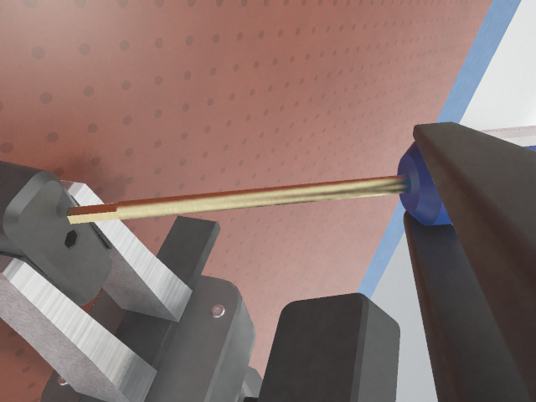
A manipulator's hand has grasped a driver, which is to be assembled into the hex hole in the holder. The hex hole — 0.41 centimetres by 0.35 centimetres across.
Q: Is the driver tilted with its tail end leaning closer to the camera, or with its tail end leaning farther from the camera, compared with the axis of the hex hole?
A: Farther
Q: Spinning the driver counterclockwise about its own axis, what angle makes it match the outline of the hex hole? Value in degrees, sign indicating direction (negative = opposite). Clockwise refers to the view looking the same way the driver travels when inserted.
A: 18
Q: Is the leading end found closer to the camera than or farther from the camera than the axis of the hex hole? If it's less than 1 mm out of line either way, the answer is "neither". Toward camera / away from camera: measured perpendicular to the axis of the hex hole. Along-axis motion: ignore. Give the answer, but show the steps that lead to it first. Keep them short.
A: Leading end at (70, 215), hex hole at (72, 239)
Gap along the axis ≈ 2.0 mm
Pushed straight in, it lands at (62, 213)
Its miss has a component of 17.9 px closer to the camera
Scale that way ≈ 3.19 px/mm
Offset = 17.9 / 3.19 = 5.6 mm
Answer: Closer
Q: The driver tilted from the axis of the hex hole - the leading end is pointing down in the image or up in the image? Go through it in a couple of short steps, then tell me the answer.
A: Leading end at (70, 215)
50 mm back along its center line: (316, 192)
If it were straight, that would be at (314, 272)
The difference has a component of 84.1 px up in the image
At about 5.19 px/mm, that's 84.1 / 5.19 = 16.2 mm
Its tail end leans asin(16.2 / 50) = 19° that way, so its leading end points down in the image
Answer: Down
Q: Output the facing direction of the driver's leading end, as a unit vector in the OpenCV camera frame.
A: [-1.00, 0.09, -0.02]
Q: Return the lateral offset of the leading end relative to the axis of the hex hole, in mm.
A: 7.3 mm
